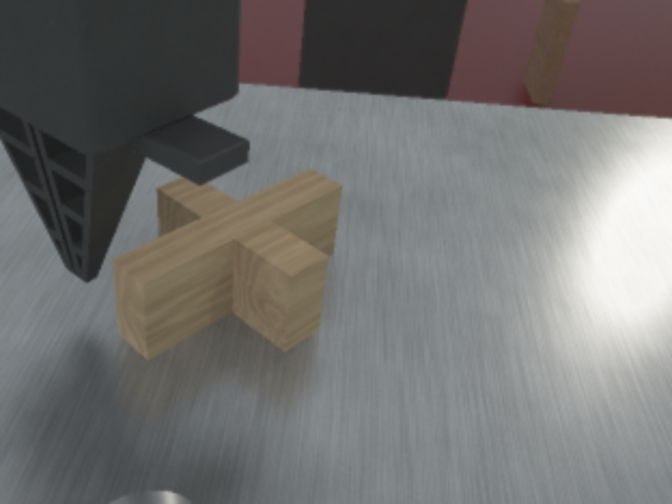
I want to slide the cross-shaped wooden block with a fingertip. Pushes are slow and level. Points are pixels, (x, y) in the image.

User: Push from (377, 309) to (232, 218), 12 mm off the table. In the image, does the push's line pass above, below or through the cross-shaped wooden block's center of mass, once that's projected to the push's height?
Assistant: Above it

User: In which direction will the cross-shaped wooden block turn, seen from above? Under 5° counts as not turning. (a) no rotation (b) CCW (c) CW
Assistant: b
